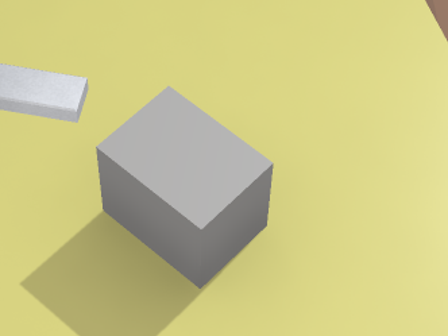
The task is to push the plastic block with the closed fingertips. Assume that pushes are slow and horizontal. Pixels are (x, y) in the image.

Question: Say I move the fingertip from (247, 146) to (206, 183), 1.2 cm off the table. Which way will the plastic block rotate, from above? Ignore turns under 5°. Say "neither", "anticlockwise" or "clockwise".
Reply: neither
